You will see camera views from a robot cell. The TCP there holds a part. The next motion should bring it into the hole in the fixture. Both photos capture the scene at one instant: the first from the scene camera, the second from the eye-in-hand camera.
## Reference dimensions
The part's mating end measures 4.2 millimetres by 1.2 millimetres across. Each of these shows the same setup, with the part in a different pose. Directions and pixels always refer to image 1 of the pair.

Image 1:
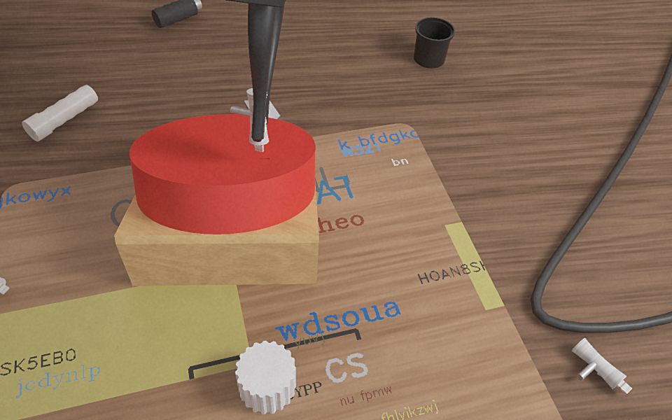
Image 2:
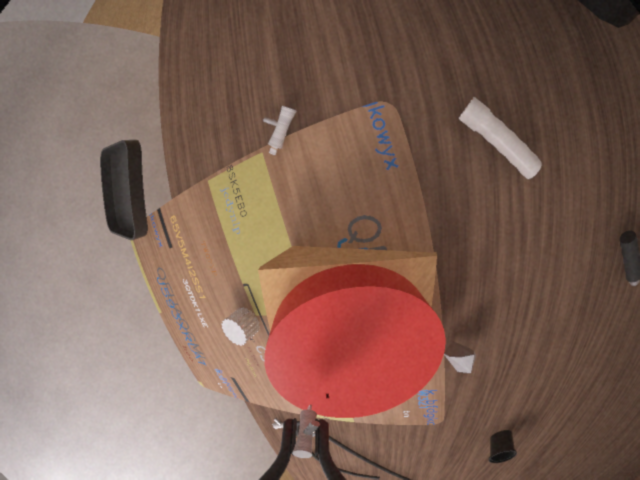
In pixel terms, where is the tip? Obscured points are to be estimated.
[259, 150]
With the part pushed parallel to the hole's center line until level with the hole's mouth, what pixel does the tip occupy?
[259, 166]
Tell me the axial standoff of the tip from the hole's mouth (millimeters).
8.2

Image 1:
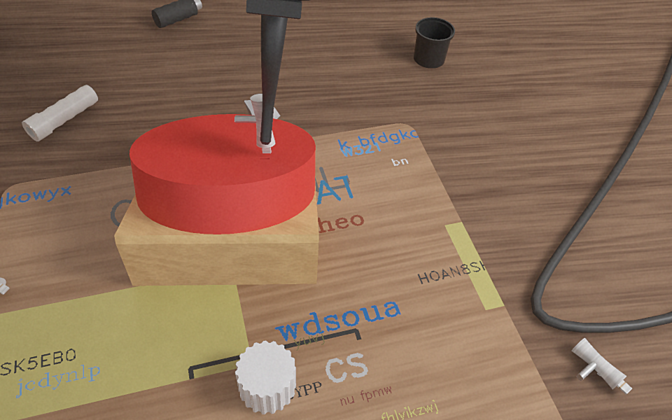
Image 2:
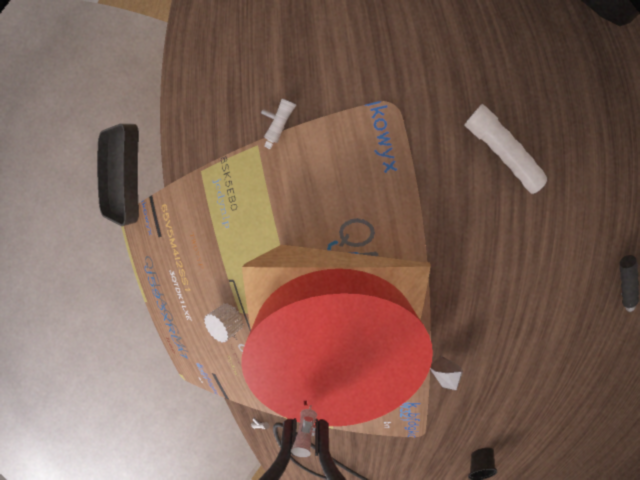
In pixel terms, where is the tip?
[266, 152]
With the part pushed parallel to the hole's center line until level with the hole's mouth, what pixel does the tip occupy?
[267, 156]
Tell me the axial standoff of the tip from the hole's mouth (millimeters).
1.9

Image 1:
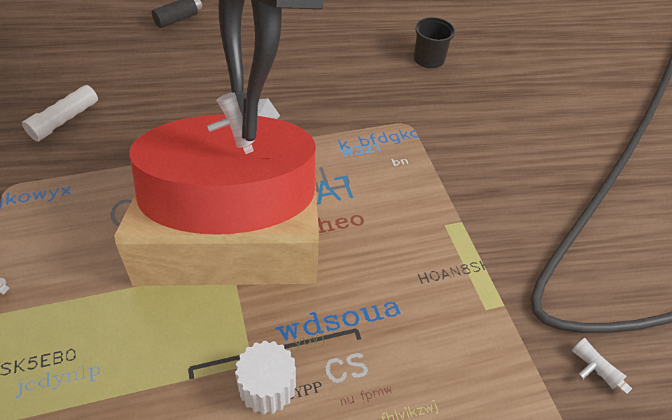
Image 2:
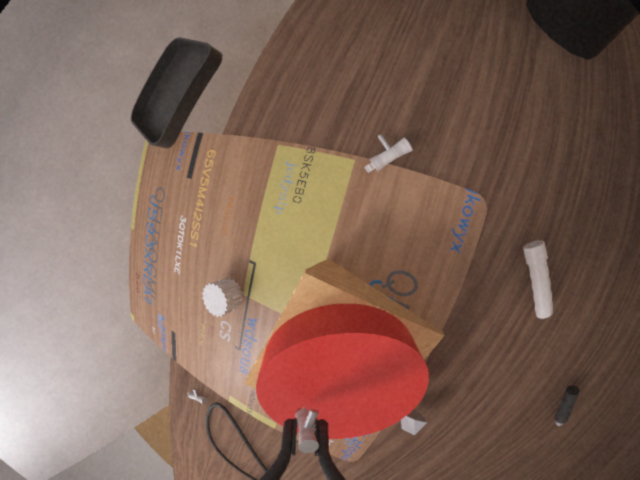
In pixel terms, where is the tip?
[249, 152]
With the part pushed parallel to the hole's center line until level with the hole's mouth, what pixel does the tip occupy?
[249, 158]
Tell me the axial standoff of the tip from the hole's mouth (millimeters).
3.6

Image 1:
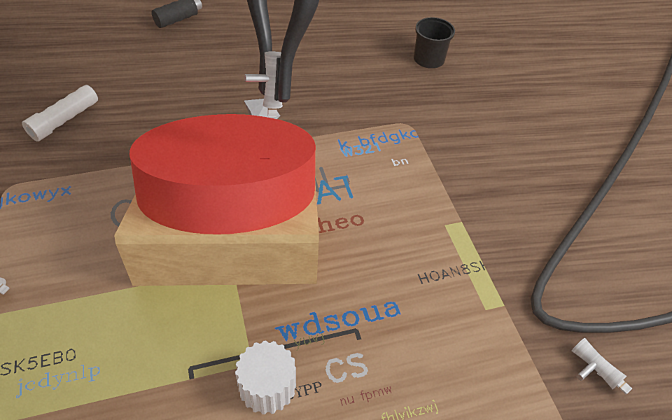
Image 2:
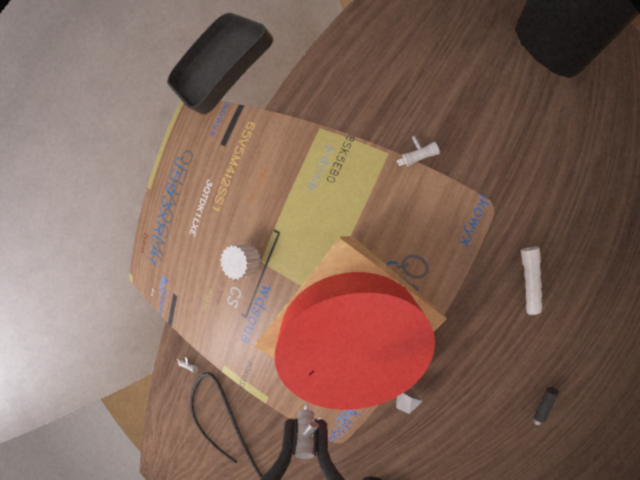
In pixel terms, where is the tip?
[272, 116]
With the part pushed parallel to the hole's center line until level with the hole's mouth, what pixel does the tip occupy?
[273, 158]
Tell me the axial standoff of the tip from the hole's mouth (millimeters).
22.1
